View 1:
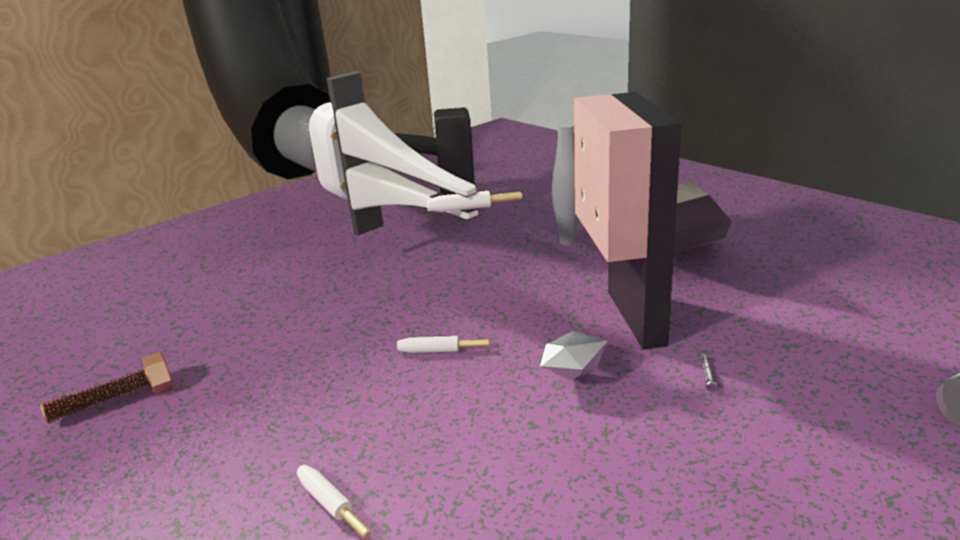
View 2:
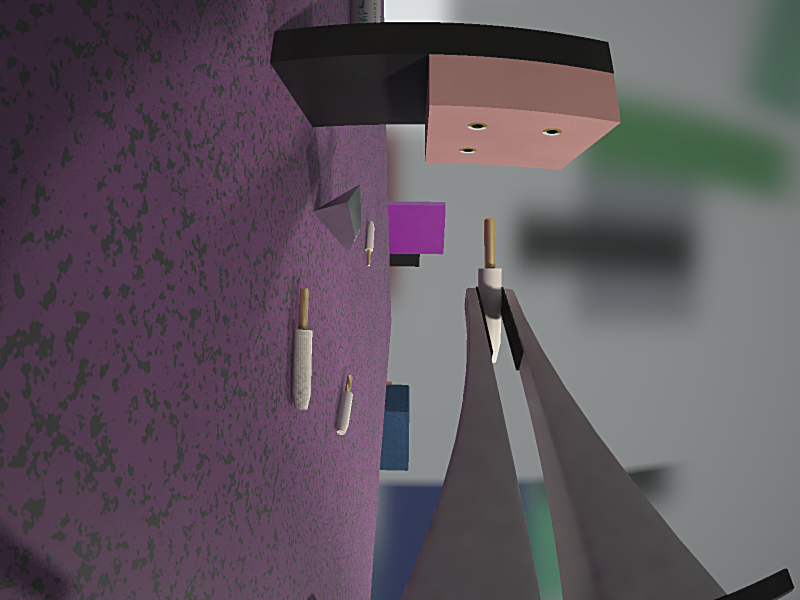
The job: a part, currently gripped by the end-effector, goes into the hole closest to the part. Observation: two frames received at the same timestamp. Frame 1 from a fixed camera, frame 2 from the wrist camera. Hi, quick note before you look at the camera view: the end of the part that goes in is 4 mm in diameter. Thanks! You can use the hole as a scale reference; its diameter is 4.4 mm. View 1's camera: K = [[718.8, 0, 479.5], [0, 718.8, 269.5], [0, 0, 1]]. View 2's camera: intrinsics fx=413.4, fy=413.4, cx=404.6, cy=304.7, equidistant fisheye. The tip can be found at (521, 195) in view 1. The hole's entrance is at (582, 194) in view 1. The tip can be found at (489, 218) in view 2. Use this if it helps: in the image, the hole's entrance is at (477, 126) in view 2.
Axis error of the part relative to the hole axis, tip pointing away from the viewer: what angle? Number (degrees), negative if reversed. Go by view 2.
-1
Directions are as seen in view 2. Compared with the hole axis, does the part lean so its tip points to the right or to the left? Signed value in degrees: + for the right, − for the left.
0
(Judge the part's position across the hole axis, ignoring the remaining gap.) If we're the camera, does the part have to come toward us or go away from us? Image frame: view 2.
toward us
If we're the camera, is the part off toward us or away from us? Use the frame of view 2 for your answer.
away from us
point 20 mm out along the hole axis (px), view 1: (547, 198)
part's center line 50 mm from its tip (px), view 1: (430, 205)
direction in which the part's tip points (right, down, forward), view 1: [0.99, -0.12, 0.10]
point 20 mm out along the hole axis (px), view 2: (478, 177)
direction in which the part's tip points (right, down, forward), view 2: [0.00, -1.00, -0.07]
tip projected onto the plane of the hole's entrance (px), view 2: (487, 128)
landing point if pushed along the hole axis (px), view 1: (583, 188)
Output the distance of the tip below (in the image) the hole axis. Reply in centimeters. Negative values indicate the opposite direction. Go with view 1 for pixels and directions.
-0.30
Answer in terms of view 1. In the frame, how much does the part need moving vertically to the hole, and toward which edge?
3.0 mm, toward the bottom edge
